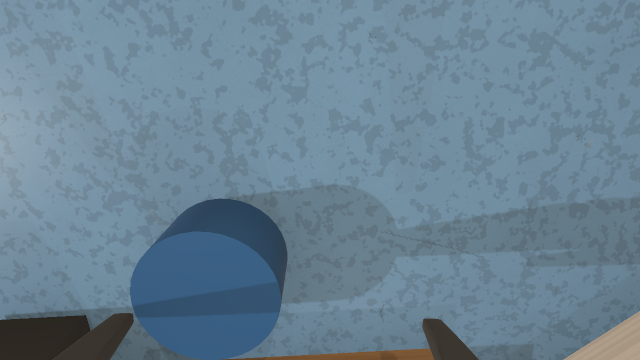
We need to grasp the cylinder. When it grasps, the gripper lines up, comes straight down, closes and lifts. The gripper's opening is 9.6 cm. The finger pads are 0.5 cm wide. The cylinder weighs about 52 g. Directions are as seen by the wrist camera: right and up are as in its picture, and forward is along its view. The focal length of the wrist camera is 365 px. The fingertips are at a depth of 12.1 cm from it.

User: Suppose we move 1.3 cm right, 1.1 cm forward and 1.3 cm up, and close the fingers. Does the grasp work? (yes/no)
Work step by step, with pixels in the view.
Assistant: Open fingertips: (185, 271) and (449, 276)
Their height above the table: 1.7 cm
Way in: a finger hits the cylinder at (161, 285).
Answer: no
